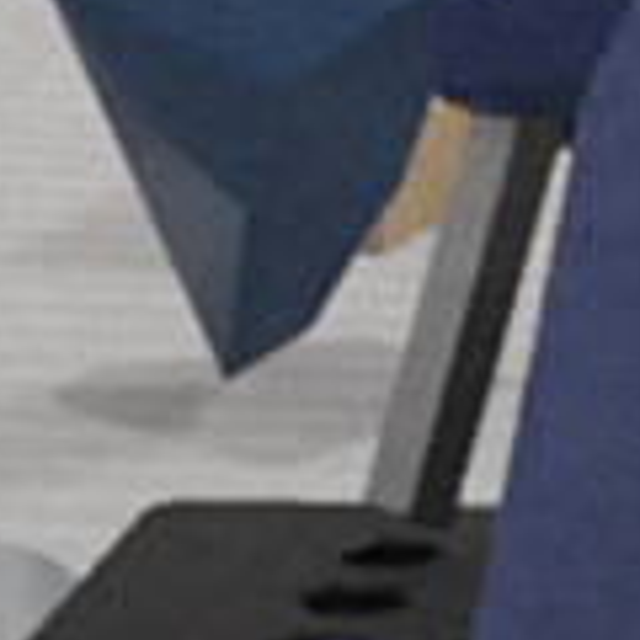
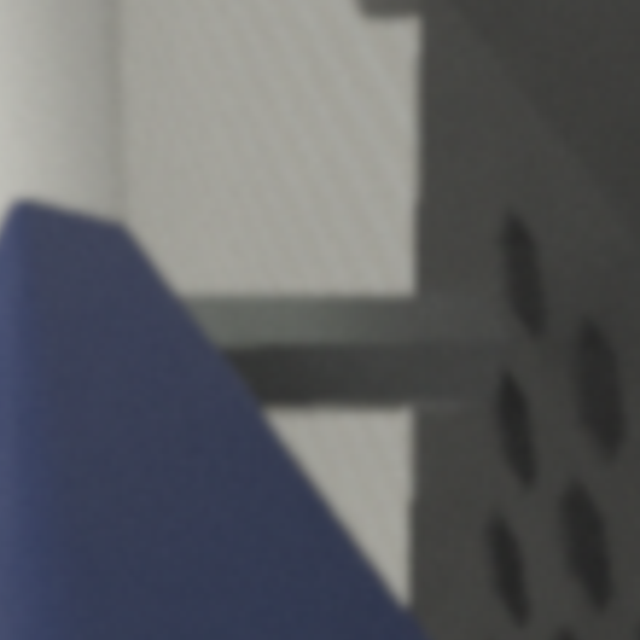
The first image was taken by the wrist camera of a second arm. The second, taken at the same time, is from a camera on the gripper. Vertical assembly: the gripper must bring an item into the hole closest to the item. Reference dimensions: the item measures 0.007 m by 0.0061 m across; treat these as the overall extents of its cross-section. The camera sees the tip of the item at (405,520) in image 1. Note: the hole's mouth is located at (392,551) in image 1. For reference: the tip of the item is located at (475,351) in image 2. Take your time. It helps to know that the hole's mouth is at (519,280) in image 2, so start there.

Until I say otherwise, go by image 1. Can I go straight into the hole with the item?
No. Swing the item's back end 18° left and 15° towards the camera, pivoting on its tip. Roll it 20° counterclockwise, as seen from its back end. Shift the item 0.9 mm left and 3.4 mm away from the camera. Then guide it straight in.
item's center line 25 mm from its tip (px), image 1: (512,141)
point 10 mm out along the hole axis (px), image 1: (386,401)
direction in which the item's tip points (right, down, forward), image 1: [-0.27, 0.96, 0.05]
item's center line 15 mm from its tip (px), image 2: (250,355)
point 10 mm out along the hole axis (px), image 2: (346,308)
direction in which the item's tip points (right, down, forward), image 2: [0.89, -0.04, 0.45]
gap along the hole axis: 3.0 mm
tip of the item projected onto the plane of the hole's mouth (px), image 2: (527,342)
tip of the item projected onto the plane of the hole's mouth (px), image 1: (406,565)
